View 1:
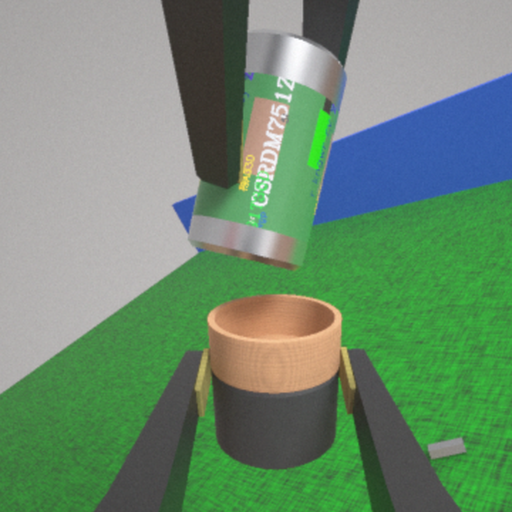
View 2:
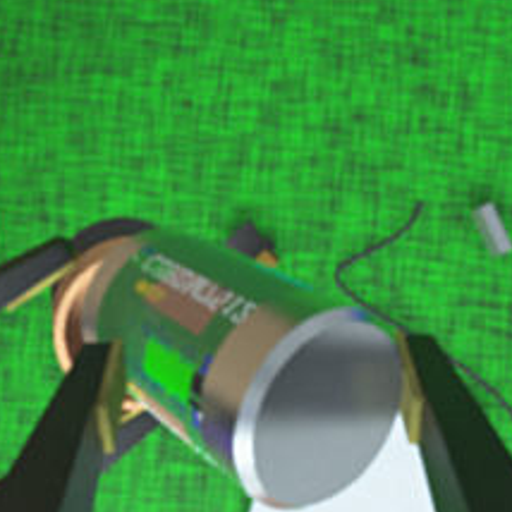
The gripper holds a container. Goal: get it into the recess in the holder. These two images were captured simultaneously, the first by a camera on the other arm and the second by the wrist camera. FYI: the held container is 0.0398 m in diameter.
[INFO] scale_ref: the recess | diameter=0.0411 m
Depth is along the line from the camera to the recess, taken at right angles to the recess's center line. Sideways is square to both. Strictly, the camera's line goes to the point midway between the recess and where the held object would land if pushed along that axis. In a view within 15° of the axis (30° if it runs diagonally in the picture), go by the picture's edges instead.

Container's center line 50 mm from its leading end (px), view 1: (277, 109)
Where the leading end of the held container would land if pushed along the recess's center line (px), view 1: (246, 307)
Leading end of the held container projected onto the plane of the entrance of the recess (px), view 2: (144, 285)
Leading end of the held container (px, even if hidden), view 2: (154, 305)
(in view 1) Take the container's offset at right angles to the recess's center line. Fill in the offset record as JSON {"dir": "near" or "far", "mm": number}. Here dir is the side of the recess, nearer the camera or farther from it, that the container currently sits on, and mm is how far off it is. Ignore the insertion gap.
{"dir": "far", "mm": 8}
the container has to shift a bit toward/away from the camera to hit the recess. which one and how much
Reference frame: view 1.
toward, 8 mm
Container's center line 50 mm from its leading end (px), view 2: (279, 383)
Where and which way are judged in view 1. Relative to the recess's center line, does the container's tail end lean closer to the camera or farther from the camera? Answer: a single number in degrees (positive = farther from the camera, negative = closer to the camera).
15
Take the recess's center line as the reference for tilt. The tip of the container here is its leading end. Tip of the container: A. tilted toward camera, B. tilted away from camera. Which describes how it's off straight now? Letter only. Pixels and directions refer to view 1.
A
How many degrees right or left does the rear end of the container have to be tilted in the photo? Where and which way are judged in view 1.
14° left.
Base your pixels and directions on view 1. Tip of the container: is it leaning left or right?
Left.
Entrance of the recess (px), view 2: (142, 332)
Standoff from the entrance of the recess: 18 mm
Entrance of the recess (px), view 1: (274, 315)
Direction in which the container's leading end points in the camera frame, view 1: [-0.23, 0.97, 0.12]
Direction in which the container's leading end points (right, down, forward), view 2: [-0.59, -0.30, 0.75]
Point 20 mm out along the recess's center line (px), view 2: (153, 358)
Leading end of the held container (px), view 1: (244, 259)
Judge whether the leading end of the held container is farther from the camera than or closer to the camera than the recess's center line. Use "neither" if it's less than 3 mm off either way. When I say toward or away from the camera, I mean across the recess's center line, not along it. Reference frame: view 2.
Closer
